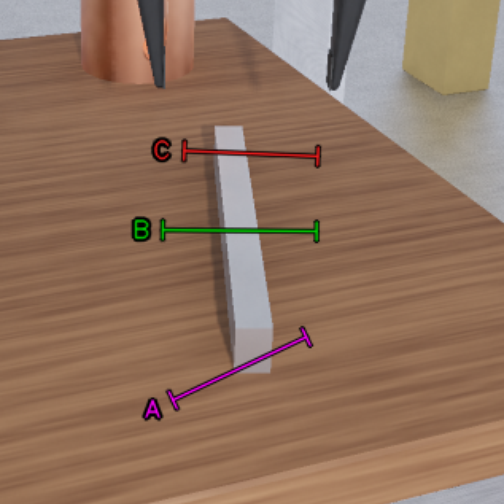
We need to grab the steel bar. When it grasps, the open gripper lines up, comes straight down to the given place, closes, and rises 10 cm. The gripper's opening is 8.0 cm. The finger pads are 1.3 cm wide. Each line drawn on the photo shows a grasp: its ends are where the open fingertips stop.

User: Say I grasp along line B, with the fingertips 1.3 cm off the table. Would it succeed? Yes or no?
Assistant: Yes
